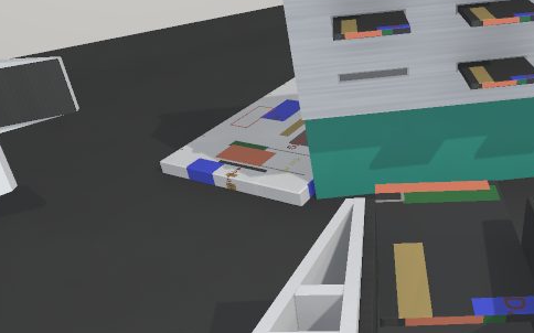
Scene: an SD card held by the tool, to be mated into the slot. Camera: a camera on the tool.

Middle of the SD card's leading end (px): (435, 185)
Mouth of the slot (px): (373, 75)
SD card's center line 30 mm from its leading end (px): (460, 308)
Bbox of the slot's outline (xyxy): [339, 68, 407, 82]
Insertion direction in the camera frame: [-0.06, -0.45, 0.89]
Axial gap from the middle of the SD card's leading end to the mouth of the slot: 89 mm
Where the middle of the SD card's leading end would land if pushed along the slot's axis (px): (393, 49)

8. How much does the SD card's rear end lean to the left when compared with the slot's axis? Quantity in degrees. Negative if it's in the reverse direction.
3.4

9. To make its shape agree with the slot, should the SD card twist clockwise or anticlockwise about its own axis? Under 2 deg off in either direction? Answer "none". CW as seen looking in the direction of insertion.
Anticlockwise

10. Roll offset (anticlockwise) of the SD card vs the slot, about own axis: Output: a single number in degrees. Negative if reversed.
-2.9

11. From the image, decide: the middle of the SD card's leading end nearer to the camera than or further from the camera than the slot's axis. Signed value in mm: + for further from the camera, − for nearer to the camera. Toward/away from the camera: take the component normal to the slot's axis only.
-8

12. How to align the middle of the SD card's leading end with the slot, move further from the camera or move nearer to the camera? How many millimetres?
Further, 8 mm

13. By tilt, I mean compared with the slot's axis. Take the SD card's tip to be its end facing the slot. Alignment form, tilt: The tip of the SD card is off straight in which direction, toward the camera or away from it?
The tip is off straight by 4.2° toward the camera.

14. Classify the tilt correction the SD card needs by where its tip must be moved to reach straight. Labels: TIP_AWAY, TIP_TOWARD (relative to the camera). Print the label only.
TIP_AWAY
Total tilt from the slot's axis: 5.4 deg
